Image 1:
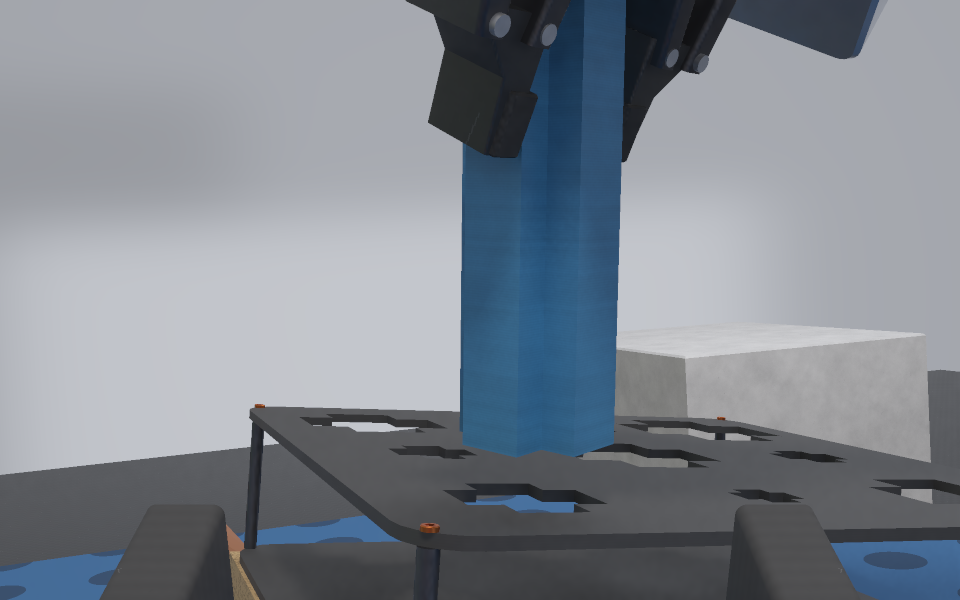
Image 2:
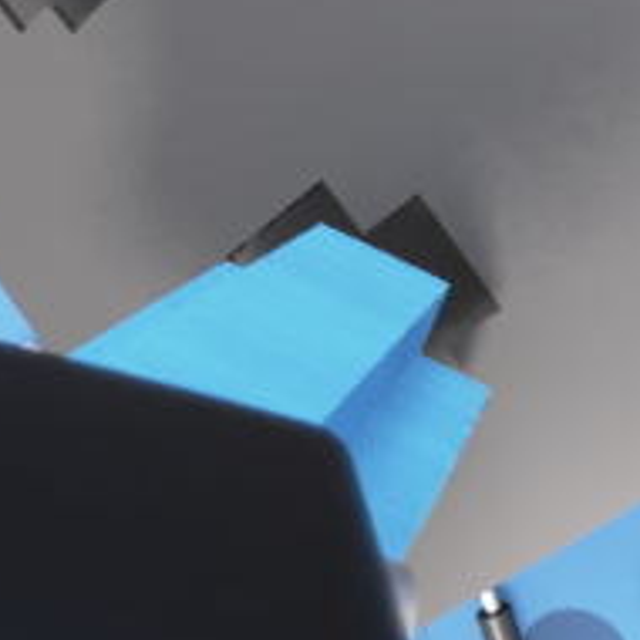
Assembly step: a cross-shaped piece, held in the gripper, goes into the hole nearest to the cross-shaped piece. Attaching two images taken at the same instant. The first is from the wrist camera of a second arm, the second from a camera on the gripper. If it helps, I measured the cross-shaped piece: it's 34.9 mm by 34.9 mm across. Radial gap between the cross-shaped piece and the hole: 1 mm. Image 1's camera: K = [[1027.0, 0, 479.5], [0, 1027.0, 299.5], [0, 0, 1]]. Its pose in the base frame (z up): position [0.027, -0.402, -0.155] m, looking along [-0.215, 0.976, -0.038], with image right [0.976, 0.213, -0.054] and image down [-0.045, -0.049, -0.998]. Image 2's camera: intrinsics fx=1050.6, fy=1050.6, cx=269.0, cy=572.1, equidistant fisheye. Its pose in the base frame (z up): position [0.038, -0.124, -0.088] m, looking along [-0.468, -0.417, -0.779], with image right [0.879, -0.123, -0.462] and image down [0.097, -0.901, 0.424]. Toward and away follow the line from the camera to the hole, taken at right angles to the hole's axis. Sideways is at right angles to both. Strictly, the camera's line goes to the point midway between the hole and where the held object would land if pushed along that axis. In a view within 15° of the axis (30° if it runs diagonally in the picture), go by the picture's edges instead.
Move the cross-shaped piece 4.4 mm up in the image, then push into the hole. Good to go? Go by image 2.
No. Swing the cross-shaped piece's rear end 6.1° up in the image and 4.8° towards the camera, pivoting on its leading end. Twist it 28.6° clockwise, as seen from its rear end. Then make that move, and push it straight in.
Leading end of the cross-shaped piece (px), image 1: [535, 437]
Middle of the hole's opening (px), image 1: [524, 496]
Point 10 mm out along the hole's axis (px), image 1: [527, 456]
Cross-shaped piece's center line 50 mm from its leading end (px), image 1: [538, 232]
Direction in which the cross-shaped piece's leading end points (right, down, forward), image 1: [-0.01, 0.99, 0.12]
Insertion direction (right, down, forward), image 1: [-0.07, 1.00, -0.01]
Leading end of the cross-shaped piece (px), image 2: [333, 380]
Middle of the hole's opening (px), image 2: [351, 329]
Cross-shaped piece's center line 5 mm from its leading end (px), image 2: [319, 394]
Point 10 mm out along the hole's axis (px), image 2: [327, 342]
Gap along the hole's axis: 15.5 mm
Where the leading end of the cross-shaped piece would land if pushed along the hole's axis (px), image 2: [370, 357]
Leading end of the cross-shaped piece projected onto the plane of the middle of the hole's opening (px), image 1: [530, 500]
